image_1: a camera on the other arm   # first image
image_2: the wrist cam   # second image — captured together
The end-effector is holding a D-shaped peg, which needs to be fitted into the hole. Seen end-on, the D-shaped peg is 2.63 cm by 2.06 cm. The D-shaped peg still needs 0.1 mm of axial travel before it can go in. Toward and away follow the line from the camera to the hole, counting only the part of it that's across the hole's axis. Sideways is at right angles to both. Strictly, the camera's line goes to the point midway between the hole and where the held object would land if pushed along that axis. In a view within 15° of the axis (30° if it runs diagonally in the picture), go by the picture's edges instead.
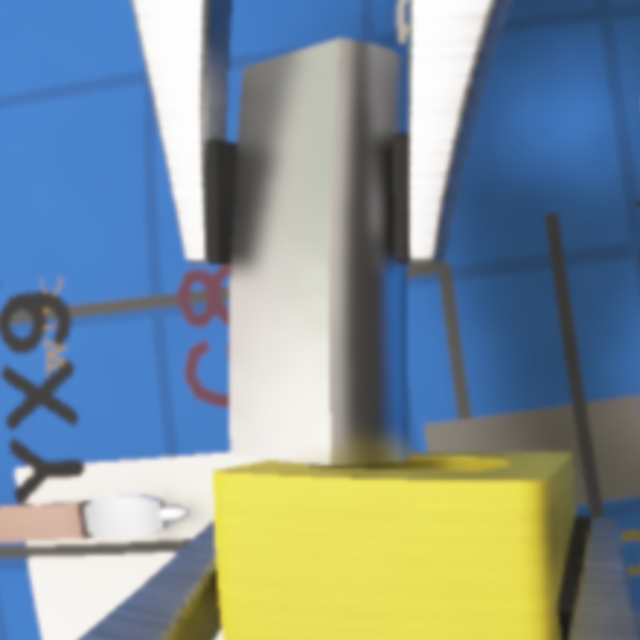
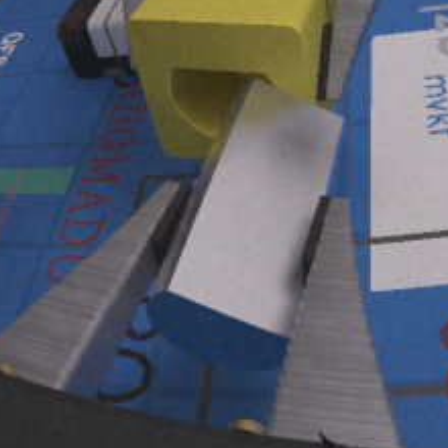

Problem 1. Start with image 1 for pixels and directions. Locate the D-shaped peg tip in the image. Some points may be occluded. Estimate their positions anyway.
(318, 457)

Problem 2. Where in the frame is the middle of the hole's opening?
(409, 464)

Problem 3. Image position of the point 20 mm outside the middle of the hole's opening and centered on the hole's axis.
(406, 314)

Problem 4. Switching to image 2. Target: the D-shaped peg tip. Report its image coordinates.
(288, 119)

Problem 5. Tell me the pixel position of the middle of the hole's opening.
(223, 98)

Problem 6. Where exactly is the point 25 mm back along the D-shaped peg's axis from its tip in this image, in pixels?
(260, 201)

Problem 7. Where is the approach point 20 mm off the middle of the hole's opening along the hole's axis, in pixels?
(195, 159)

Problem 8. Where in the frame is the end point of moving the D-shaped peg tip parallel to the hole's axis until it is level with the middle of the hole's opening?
(288, 119)

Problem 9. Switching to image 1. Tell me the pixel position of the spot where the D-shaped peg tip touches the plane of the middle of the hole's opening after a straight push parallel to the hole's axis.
(318, 458)

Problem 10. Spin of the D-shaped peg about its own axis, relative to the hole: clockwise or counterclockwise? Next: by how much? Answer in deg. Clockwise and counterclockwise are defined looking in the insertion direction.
28° clockwise

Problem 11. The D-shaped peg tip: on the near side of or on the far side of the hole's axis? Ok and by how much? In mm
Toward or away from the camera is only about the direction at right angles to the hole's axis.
9.1 mm to the far side

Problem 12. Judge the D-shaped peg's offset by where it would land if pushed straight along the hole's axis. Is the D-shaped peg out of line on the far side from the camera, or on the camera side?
On the far side from the camera, 9.1 mm.

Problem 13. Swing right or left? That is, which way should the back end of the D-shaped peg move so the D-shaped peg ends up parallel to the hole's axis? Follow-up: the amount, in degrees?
0°

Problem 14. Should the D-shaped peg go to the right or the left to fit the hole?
It should go to the right.

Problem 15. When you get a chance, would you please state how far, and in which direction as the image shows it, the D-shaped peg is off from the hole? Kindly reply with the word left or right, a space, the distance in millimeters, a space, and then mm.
left 12.6 mm
